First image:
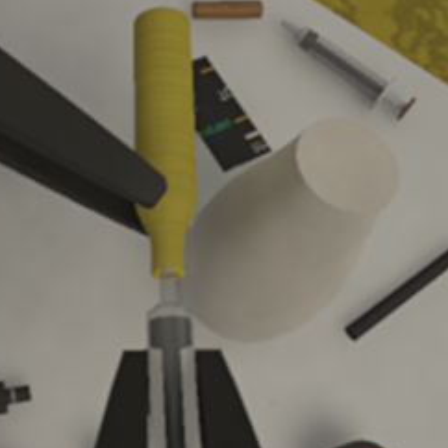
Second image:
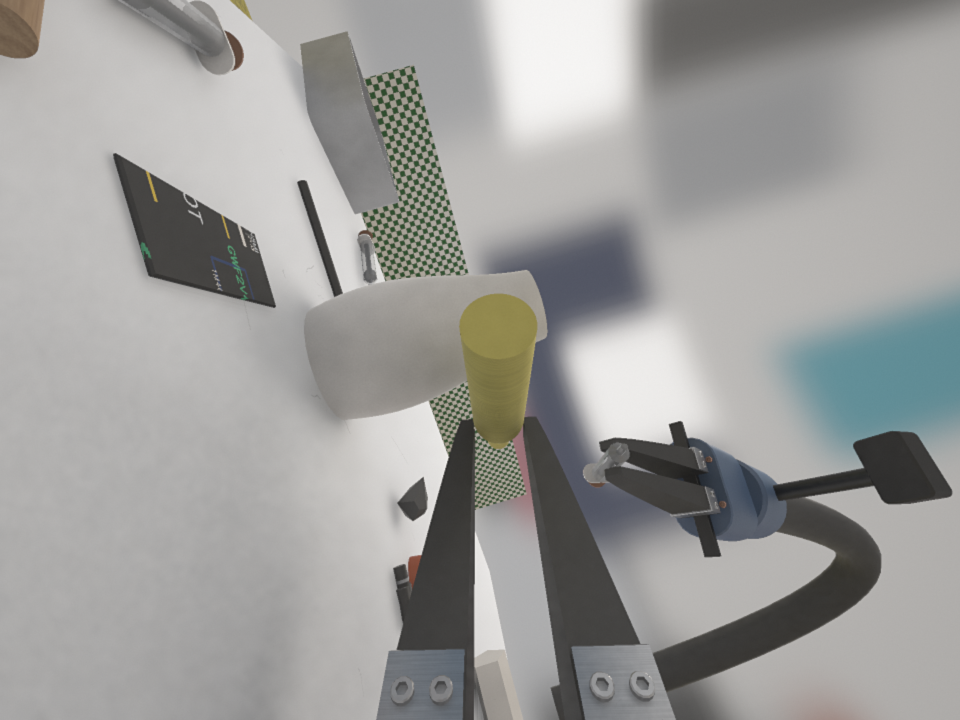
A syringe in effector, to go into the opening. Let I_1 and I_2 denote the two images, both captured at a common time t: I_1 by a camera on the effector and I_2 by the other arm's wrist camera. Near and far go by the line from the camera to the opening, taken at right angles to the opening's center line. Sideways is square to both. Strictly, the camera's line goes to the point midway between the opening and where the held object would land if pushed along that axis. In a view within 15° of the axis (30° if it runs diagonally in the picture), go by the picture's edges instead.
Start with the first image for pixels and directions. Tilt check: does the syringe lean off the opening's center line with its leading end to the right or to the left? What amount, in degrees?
1 degree left

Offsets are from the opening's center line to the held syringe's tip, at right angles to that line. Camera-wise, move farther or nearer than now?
Farther

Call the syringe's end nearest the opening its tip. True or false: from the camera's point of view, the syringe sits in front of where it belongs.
True

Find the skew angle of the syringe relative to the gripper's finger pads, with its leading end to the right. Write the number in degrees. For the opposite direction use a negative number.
-1
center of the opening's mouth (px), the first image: (167, 275)
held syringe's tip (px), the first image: (167, 267)
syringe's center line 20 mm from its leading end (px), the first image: (170, 342)
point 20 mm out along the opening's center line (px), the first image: (168, 330)
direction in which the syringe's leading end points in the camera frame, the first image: [-0.02, -0.91, 0.41]
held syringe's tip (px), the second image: (624, 446)
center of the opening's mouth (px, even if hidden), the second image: (498, 438)
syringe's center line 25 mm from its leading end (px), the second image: (614, 457)
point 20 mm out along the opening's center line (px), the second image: (498, 449)
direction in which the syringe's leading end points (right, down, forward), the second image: [-0.07, -0.47, -0.88]
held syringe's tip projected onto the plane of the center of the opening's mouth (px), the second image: (634, 435)
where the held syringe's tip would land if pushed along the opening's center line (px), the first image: (165, 196)

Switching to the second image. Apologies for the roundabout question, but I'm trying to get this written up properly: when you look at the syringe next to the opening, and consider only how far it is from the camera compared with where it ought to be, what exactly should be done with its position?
Move it closer to the camera

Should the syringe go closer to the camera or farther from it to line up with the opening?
Closer
